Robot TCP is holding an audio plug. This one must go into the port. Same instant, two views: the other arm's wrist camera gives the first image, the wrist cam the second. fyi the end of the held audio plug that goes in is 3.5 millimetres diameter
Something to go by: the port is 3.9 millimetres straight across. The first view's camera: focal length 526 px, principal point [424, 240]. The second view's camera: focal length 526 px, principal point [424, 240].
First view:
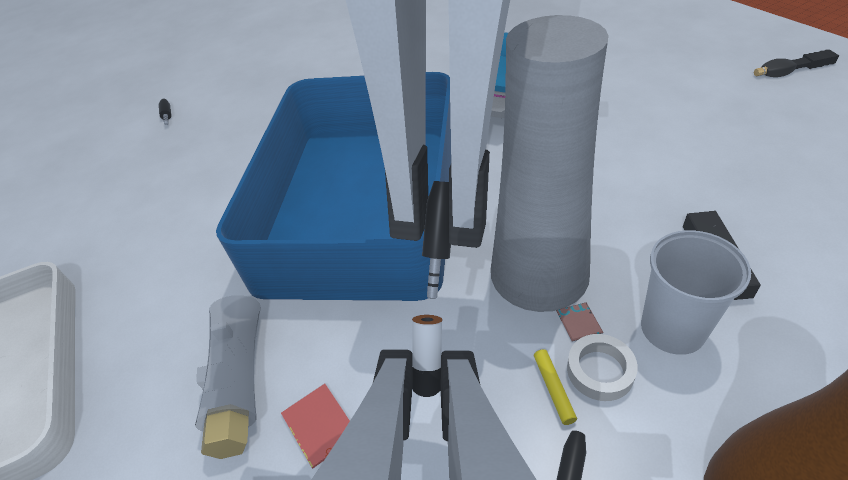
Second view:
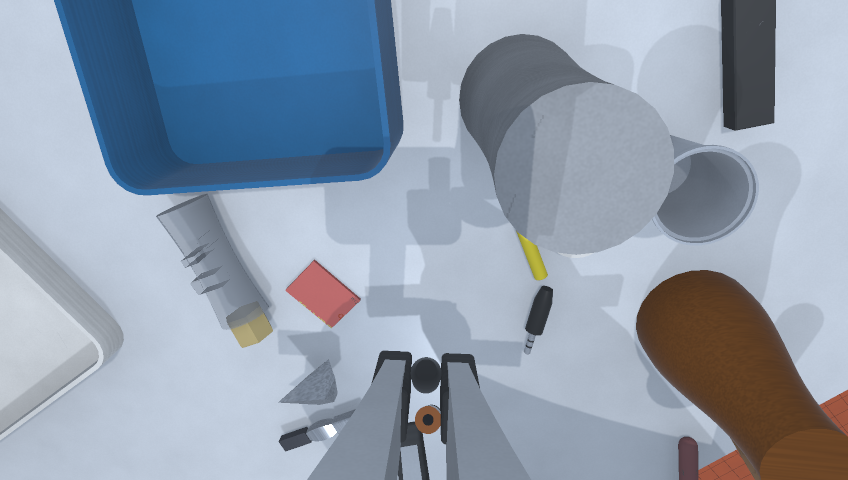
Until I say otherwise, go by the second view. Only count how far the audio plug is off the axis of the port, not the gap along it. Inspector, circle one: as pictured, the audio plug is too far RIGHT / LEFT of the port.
Left

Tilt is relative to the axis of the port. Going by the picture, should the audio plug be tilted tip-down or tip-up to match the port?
tip-up

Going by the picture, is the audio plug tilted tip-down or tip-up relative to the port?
tip-down

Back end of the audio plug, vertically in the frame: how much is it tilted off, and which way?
5°, up

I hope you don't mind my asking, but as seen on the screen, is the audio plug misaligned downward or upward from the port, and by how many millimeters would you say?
Upward, 12 mm

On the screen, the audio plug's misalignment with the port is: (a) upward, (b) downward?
(a) upward

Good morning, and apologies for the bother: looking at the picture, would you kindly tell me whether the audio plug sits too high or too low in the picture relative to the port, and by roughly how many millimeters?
Too high, by 12 mm

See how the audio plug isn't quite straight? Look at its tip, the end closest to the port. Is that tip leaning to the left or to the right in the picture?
Left

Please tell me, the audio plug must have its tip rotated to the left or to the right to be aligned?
To the right.

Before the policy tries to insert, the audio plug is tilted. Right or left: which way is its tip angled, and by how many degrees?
Left, 4 degrees
